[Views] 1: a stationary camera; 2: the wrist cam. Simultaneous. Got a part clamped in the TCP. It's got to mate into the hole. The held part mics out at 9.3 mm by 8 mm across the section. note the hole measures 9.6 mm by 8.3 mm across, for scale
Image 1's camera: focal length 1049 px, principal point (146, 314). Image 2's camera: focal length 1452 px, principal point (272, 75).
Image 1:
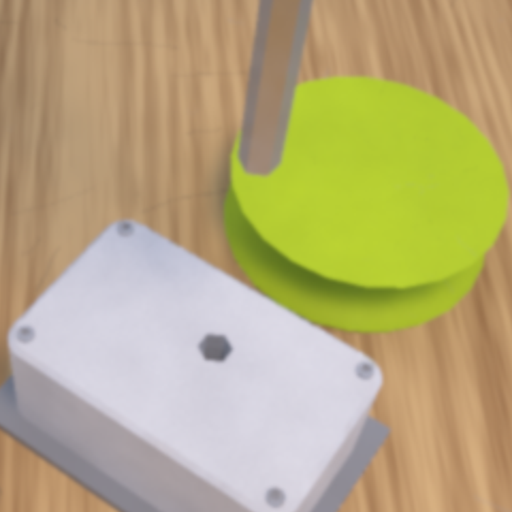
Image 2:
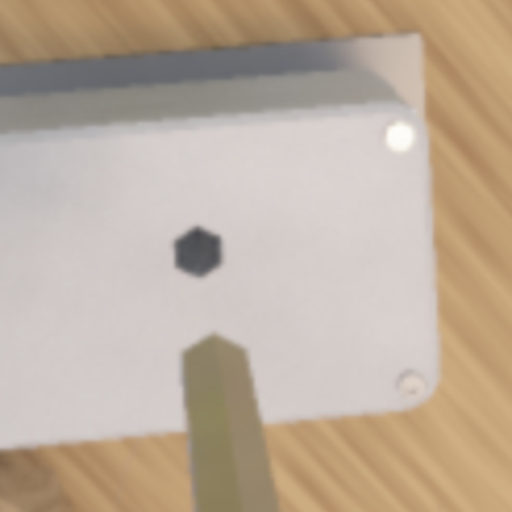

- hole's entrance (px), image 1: (215, 347)
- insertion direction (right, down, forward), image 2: [-0.08, -0.17, 0.98]
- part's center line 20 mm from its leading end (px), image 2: (225, 439)
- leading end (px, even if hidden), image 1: (258, 162)
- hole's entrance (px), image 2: (198, 252)
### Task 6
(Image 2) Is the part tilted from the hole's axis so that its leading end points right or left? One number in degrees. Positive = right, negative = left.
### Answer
-1.0
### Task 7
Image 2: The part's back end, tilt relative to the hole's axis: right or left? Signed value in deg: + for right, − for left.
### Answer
1.0
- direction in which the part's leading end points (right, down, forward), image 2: [-0.10, -0.21, 0.97]
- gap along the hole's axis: 68.1 mm
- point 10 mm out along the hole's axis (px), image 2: (200, 269)
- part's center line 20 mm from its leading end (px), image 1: (269, 97)
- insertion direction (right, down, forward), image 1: [-0.03, 0.55, 0.83]
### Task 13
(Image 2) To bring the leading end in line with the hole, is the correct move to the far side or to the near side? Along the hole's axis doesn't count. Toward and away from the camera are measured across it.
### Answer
far side
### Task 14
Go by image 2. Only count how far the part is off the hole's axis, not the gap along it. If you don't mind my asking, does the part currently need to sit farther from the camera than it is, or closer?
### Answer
farther
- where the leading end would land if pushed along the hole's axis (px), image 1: (228, 334)
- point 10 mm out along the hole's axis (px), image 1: (218, 327)
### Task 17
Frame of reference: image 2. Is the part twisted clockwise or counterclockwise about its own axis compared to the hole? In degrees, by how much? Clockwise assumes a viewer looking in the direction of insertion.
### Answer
3.5° clockwise
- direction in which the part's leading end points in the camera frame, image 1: [-0.02, 0.51, 0.86]
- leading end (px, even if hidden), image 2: (214, 365)
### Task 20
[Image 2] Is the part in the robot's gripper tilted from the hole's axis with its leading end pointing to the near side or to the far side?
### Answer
near side
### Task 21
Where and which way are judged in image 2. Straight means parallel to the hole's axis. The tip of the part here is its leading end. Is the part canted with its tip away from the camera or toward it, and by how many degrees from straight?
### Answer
Tip toward the camera, 3.0°
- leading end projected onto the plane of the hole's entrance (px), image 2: (198, 220)
